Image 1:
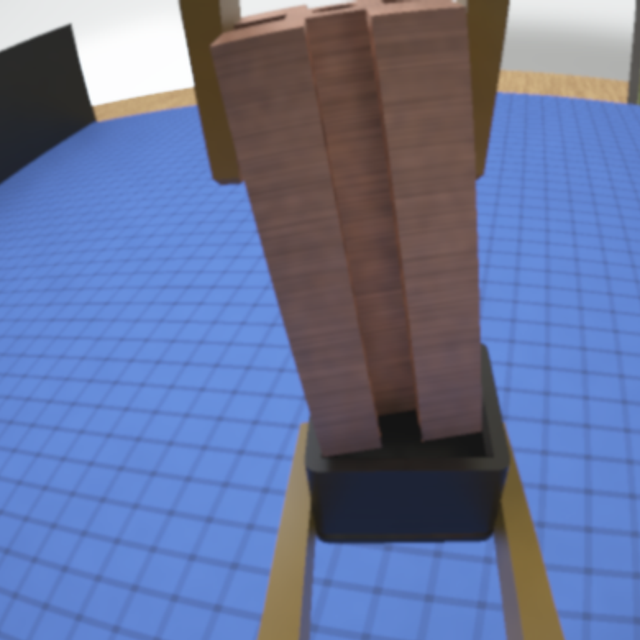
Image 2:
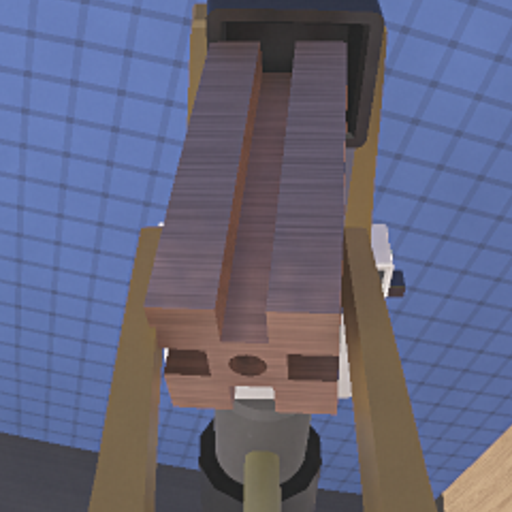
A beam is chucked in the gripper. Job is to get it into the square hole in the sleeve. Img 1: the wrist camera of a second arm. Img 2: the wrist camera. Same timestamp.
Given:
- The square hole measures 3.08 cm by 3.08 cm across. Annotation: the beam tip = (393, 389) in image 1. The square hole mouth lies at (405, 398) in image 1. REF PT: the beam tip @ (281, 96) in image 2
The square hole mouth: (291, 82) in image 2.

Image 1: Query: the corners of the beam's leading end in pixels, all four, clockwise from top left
(318, 355), (451, 333), (481, 431), (322, 456)
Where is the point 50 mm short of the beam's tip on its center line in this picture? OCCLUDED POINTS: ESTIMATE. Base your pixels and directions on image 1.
(356, 155)
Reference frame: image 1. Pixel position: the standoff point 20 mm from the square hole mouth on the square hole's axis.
(407, 320)
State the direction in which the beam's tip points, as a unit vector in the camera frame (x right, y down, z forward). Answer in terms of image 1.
[0.11, 0.66, 0.74]
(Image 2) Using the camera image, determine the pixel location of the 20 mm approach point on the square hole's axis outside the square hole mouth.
(297, 136)
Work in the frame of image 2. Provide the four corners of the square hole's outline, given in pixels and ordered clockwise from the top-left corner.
(226, 25), (364, 28), (350, 134), (225, 133)
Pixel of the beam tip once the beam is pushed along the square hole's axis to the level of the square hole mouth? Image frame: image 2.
(280, 86)
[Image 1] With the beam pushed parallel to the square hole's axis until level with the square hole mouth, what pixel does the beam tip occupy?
(392, 402)
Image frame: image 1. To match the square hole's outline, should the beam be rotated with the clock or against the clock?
with
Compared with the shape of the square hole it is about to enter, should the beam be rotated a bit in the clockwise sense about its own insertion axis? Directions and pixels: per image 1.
Yes
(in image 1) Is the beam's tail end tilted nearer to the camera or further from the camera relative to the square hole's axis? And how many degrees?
nearer, 1°
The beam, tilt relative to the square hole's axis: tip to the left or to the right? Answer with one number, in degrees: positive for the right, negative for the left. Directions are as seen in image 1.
+7
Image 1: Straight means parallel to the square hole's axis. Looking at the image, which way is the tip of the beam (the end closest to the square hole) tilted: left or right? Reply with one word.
right
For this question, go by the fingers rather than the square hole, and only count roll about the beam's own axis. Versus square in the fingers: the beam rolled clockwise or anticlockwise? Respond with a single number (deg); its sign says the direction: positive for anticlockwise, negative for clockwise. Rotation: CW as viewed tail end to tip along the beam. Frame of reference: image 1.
+6
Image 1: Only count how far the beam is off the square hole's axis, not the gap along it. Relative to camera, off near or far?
Near
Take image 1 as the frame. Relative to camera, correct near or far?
Far
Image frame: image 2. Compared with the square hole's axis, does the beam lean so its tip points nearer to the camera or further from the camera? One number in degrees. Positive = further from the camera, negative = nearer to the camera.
0
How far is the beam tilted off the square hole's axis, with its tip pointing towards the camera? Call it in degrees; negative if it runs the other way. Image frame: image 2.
0
